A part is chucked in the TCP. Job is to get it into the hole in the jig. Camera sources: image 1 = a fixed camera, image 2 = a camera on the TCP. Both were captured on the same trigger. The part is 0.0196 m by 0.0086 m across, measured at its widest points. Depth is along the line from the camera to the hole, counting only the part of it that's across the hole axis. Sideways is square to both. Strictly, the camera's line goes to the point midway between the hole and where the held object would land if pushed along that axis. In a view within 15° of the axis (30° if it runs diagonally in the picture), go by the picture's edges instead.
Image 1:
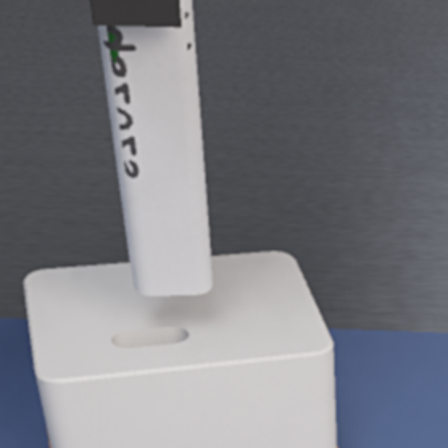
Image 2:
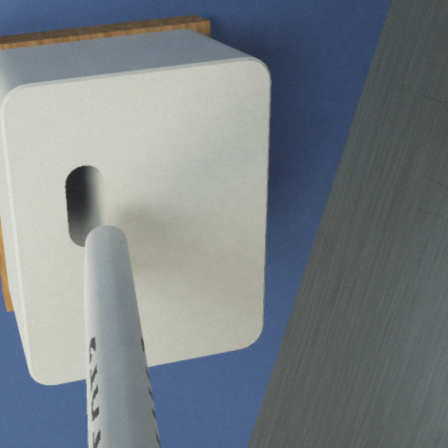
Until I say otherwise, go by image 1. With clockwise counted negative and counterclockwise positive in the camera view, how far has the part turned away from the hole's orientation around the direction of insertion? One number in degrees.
-5°

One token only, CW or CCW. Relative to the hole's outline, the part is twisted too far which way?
CW

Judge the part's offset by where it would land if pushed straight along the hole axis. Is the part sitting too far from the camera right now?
Yes

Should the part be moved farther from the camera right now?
No

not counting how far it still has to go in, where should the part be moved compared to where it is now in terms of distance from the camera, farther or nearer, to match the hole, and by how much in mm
nearer, 1 mm

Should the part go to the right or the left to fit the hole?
It should go to the left.

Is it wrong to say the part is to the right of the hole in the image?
No

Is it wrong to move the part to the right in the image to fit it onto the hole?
Yes

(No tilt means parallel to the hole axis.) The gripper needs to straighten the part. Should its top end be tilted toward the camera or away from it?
away

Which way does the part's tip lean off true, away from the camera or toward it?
Away

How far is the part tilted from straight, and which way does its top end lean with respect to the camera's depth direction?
12 degrees, top end toward the camera
